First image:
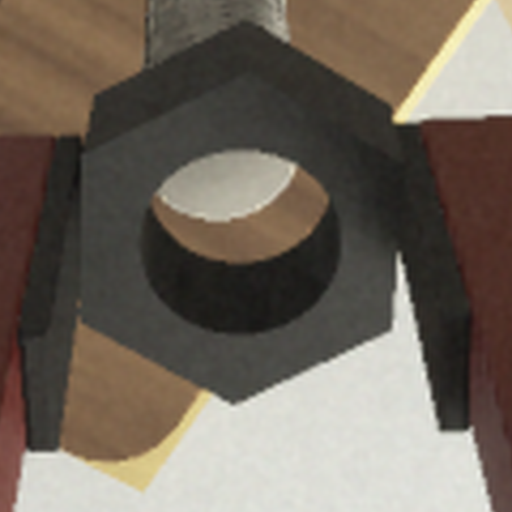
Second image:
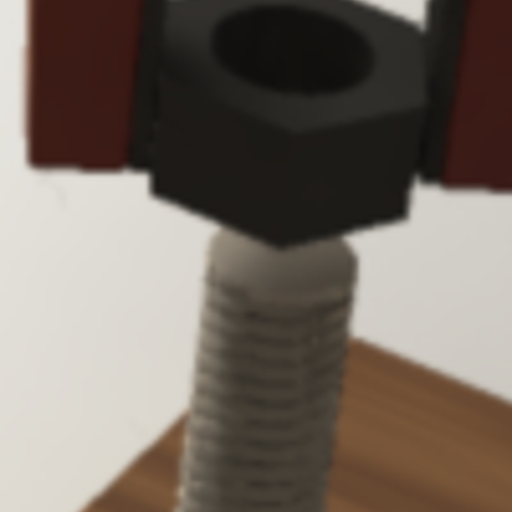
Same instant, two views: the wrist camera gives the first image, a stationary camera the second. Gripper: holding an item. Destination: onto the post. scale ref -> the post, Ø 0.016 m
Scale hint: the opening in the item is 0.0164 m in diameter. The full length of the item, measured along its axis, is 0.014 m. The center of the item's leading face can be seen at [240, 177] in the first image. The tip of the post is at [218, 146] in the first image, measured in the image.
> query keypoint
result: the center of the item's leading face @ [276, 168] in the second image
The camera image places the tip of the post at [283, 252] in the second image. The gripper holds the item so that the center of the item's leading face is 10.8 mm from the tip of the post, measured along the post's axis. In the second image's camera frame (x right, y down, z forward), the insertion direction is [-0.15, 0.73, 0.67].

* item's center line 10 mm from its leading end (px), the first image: [240, 225]
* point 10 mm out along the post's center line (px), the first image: [218, 189]
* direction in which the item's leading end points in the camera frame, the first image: [-0.06, -0.33, 0.94]
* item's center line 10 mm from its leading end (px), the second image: [288, 81]
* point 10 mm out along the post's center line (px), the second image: [294, 168]
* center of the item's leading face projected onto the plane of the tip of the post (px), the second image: [265, 259]
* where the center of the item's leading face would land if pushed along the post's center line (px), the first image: [238, 131]
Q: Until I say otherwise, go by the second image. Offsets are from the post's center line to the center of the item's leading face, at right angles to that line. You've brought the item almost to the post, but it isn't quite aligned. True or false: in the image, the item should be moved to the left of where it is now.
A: False
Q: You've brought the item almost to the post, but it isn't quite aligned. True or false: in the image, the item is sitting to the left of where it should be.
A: True
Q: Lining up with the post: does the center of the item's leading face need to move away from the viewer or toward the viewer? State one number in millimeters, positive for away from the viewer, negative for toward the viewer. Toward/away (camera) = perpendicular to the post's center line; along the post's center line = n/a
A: 1.7
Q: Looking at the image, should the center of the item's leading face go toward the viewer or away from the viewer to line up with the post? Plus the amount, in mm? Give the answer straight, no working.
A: away, 1.7 mm
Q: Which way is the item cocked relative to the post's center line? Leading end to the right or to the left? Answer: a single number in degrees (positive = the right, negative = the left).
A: -1
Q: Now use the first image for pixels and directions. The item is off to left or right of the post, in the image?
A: Right
